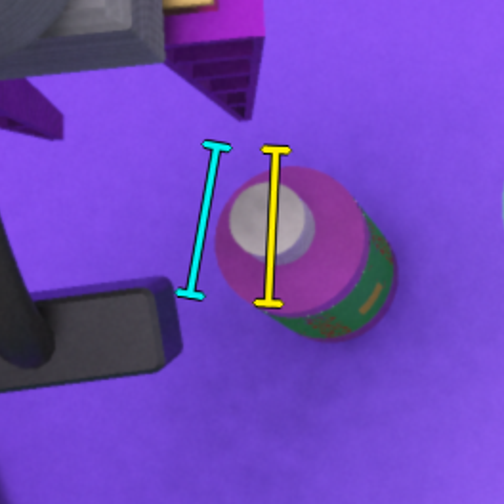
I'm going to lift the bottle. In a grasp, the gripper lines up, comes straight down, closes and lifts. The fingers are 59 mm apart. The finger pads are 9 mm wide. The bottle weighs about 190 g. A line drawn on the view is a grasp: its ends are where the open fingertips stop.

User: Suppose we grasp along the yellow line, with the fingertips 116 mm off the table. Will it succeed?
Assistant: Yes
